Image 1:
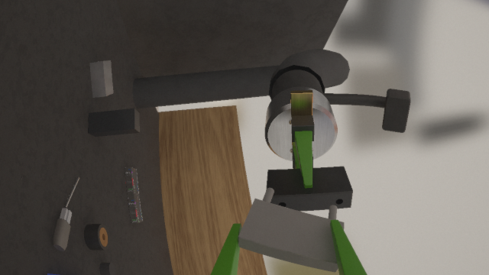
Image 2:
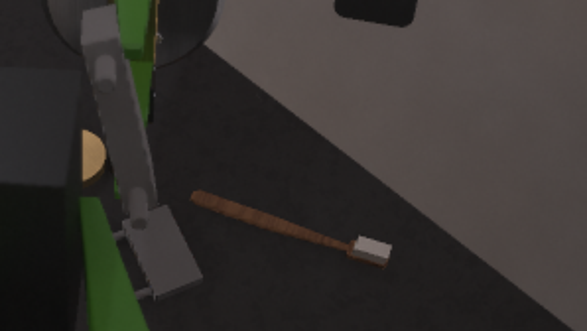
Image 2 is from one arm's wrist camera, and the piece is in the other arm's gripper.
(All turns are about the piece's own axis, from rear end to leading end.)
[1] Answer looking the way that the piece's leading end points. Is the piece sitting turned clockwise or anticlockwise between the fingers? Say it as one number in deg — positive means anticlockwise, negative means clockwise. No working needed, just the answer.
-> -13
